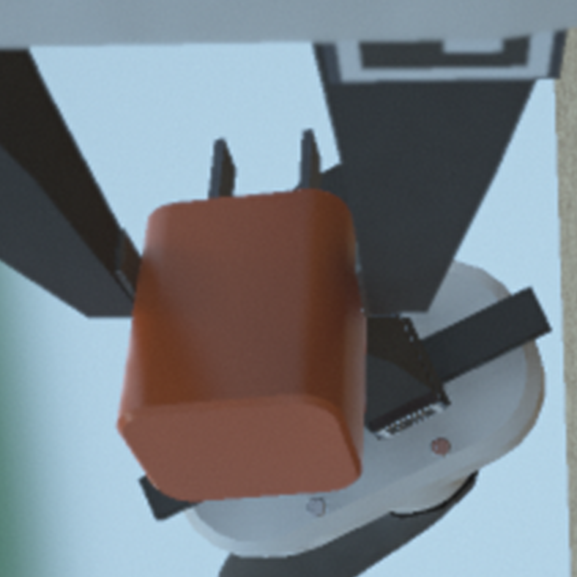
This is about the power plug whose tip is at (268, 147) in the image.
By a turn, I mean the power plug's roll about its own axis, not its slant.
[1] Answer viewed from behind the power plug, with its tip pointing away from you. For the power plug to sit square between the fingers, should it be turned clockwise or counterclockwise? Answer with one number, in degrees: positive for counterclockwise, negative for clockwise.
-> -7

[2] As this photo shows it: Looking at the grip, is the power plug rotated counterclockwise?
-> Yes

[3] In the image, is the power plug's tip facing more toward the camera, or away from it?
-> Away

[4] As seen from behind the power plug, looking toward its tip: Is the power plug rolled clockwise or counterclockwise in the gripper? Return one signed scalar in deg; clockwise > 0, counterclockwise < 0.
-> -7
